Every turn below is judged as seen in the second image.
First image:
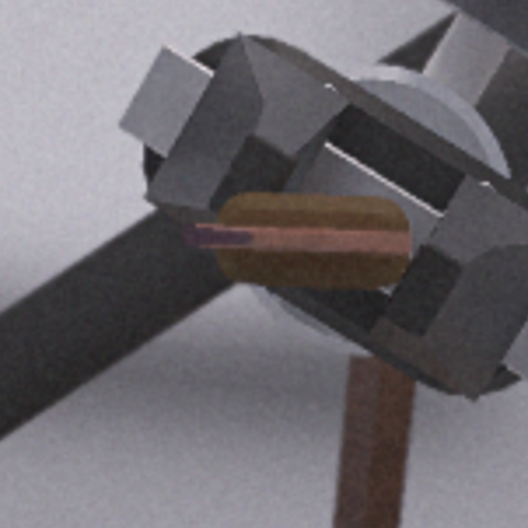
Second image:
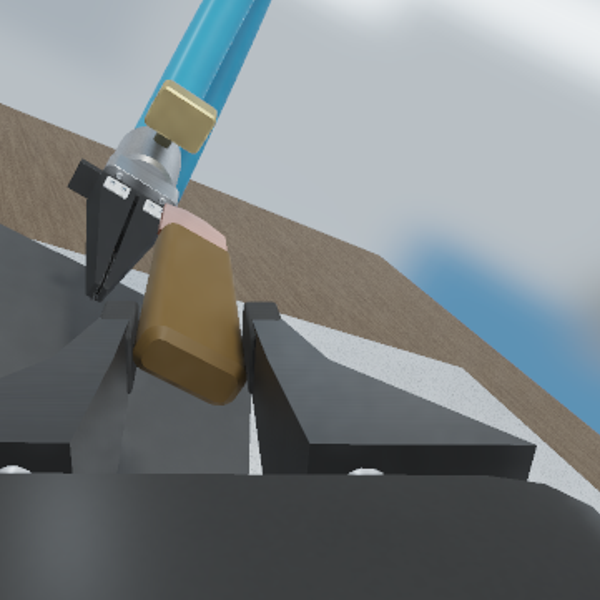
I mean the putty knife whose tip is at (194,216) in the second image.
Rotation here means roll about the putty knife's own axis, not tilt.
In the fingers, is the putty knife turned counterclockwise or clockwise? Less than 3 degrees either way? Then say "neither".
clockwise
